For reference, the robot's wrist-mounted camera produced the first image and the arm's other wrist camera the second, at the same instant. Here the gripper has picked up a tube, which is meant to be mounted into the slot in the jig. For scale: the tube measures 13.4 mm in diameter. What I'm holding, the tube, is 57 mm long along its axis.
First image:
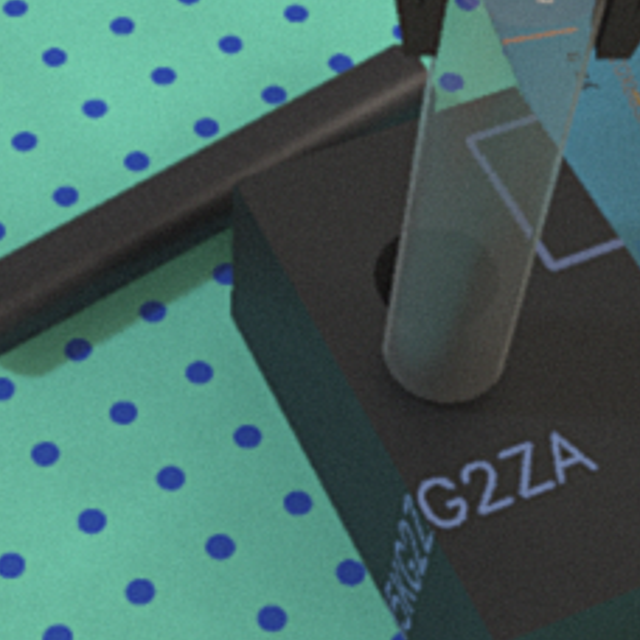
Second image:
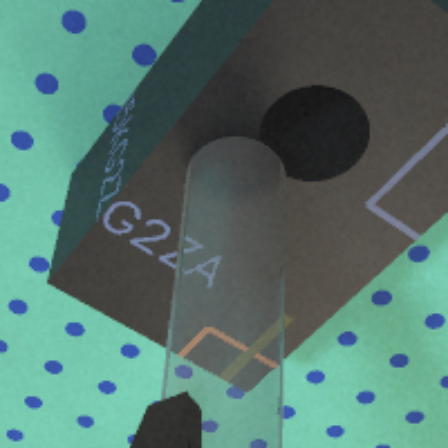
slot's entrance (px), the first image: (436, 277)
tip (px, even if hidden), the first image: (442, 356)
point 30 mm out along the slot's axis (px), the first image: (472, 98)
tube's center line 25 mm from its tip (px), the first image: (474, 215)
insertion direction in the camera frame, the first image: [-0.01, 0.48, 0.88]
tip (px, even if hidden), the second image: (236, 175)
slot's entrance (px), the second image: (314, 135)
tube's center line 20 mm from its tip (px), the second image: (230, 271)
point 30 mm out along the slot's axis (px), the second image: (317, 284)
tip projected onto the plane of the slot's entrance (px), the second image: (236, 170)
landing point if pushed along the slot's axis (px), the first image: (441, 361)
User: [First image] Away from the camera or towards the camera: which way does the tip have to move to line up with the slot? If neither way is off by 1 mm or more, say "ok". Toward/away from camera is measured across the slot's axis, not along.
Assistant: away
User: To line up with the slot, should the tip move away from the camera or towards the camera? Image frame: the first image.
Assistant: away
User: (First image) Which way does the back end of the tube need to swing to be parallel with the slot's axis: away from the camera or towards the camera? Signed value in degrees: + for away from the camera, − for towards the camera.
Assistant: 0
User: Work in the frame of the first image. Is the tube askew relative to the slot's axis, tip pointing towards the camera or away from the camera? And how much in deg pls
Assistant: 0°
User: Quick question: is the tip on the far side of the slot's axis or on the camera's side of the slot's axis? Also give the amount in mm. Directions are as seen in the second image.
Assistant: 6 mm to the far side
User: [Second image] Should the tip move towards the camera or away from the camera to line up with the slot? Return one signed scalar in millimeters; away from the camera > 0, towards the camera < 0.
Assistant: -6
